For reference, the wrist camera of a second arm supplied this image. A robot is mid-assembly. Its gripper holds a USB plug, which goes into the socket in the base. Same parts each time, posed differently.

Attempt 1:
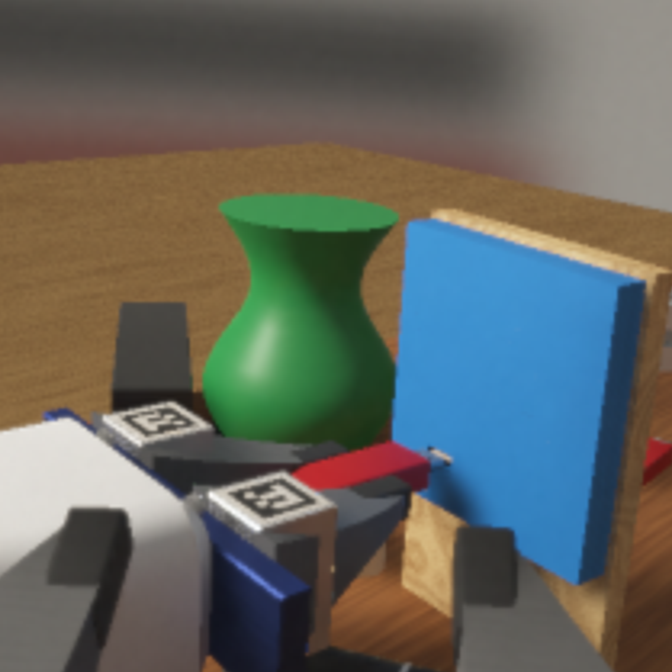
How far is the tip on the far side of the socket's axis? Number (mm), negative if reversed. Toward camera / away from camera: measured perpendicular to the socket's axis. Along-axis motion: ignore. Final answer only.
0.0

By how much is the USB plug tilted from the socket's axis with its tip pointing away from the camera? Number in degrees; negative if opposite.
0

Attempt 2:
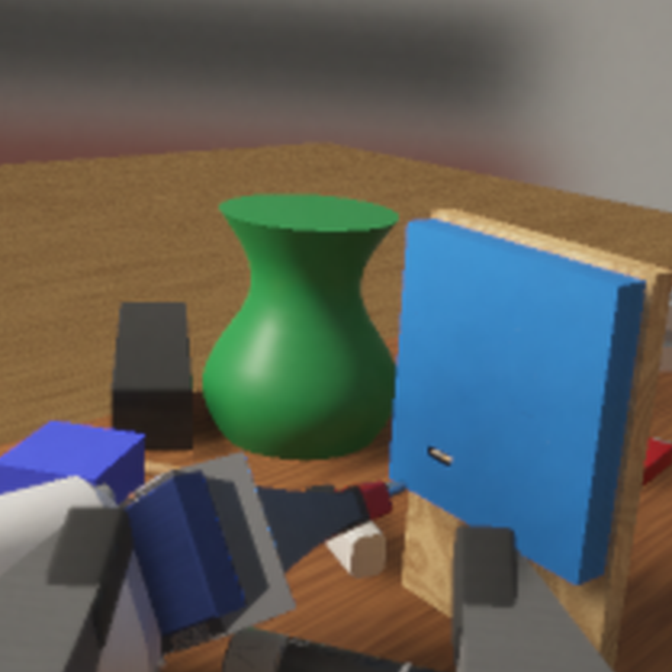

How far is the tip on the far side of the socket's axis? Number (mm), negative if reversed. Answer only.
3.4

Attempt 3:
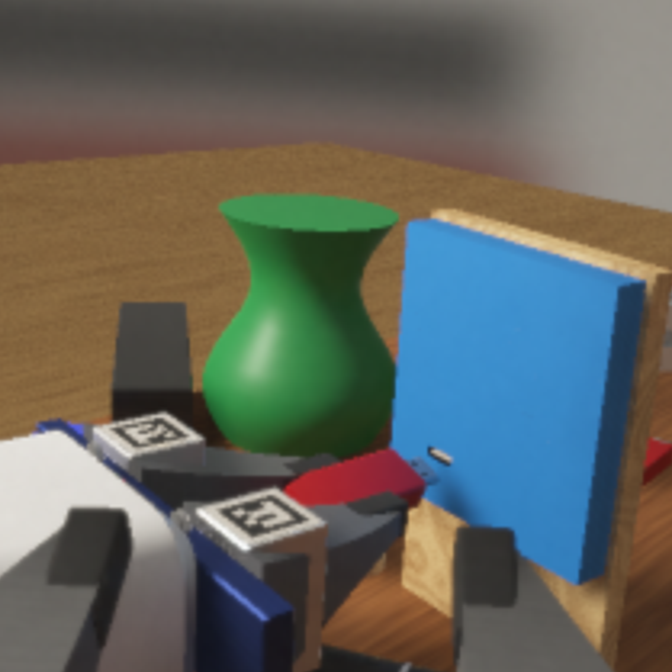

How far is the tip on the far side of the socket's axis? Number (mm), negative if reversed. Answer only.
-0.7

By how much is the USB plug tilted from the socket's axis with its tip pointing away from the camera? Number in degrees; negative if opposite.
1

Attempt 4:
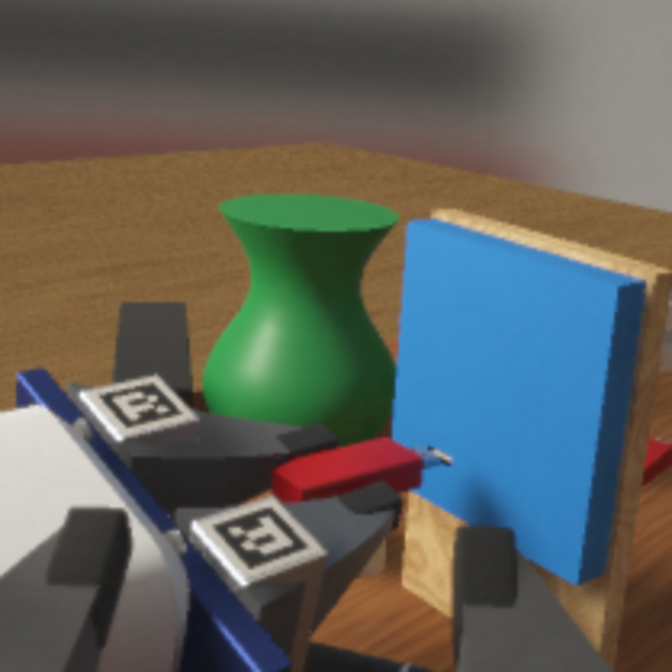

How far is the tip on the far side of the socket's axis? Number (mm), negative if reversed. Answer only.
-9.2

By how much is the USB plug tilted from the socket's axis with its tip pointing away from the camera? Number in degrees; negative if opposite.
-2

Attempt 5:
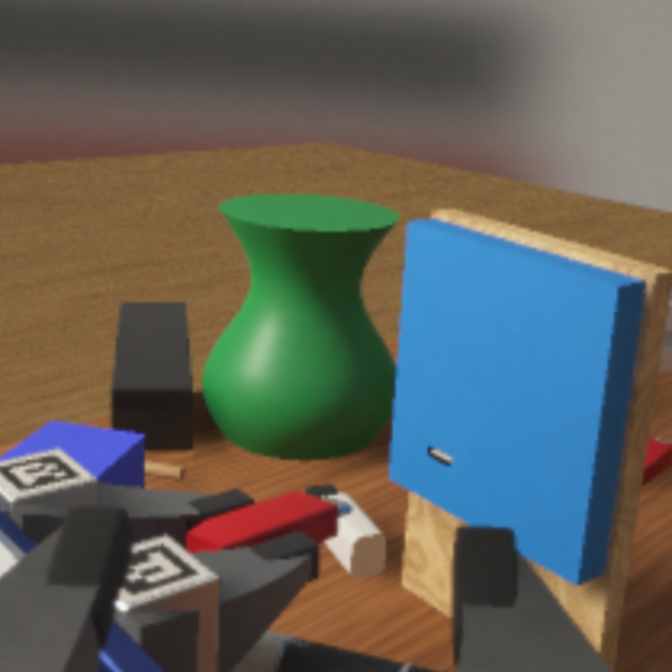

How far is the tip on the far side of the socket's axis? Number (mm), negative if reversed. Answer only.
3.0

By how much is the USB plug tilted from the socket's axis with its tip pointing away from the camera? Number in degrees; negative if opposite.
8

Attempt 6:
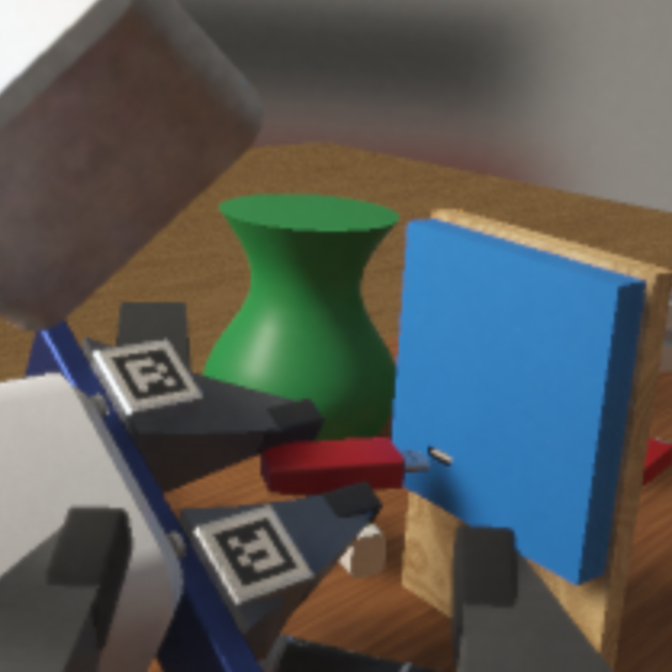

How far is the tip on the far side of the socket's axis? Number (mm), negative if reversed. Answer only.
0.1

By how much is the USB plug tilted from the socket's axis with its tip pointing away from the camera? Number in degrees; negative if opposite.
-19

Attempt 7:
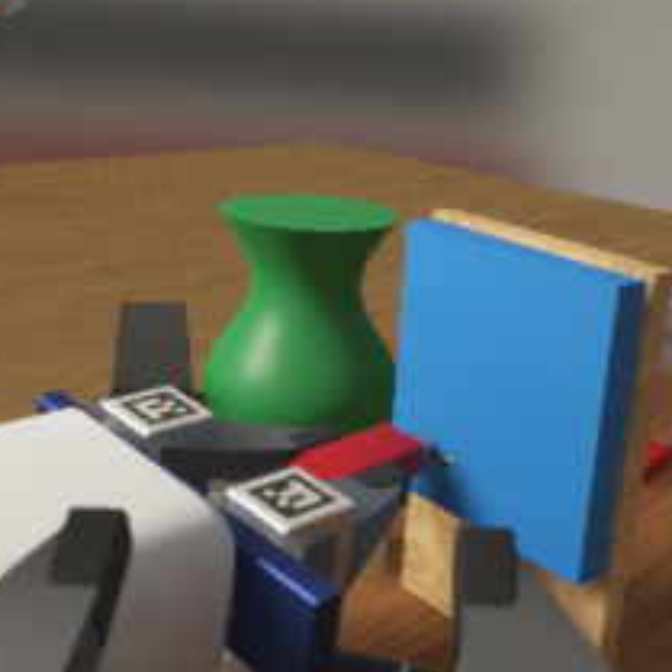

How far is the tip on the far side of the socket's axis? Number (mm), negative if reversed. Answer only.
2.0

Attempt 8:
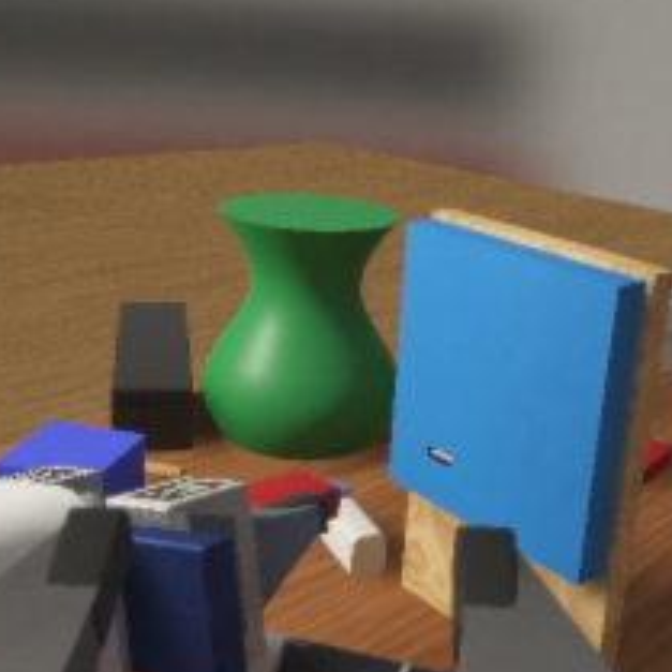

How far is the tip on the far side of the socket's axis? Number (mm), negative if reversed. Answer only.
4.4
